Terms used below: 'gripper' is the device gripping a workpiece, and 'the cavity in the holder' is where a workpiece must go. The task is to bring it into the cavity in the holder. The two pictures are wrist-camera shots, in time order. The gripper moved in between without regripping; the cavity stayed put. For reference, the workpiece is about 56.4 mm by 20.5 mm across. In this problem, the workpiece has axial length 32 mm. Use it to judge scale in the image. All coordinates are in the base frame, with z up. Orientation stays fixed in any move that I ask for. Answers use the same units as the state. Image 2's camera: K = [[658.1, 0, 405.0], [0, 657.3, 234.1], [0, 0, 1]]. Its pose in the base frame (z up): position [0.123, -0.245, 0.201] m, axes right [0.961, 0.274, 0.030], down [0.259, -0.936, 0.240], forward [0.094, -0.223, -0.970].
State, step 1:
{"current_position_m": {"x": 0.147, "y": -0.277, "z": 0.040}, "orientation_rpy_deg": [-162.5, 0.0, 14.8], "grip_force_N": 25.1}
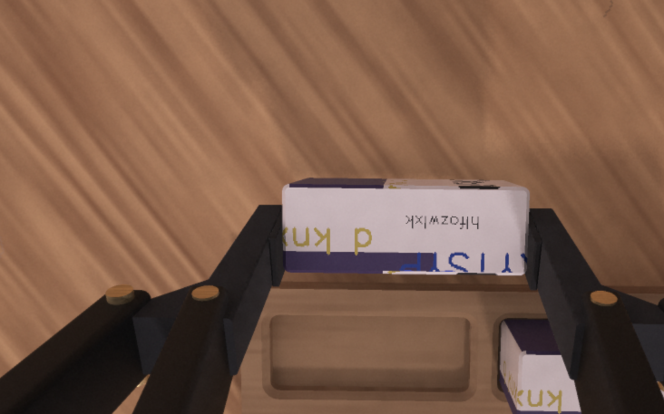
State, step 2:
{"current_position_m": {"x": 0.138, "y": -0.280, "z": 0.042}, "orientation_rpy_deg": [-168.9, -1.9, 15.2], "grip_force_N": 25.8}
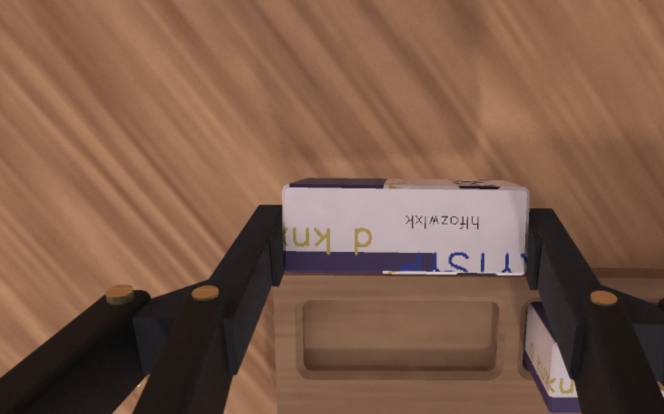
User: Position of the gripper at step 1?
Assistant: {"x": 0.147, "y": -0.277, "z": 0.040}

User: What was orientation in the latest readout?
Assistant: [-168.9, -1.9, 15.2]

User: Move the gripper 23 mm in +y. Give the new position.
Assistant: {"x": 0.138, "y": -0.257, "z": 0.042}
